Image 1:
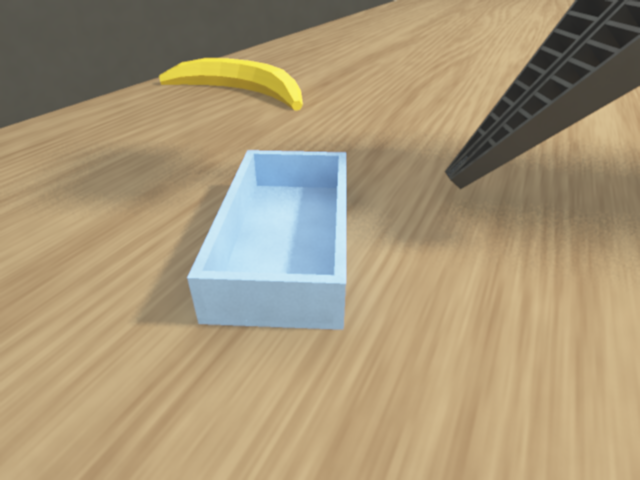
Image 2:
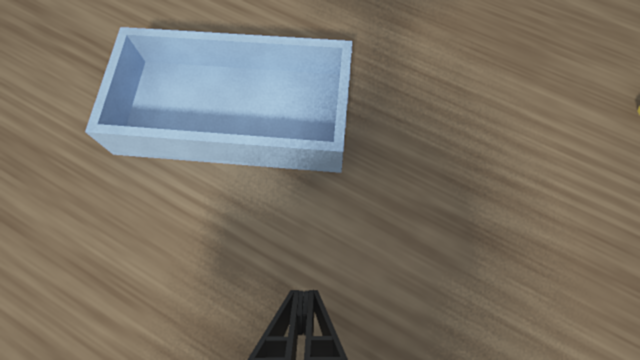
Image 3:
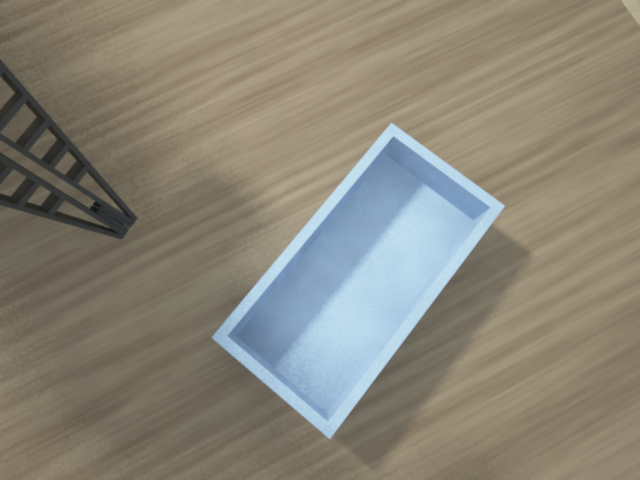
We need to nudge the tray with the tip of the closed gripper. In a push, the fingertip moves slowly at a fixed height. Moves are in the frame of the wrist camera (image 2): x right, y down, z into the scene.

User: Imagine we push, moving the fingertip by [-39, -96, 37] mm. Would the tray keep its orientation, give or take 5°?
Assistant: No.

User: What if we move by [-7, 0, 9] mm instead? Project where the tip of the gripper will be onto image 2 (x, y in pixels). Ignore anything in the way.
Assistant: [286, 292]

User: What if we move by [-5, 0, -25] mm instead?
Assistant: [286, 324]

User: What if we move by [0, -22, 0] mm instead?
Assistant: [304, 241]
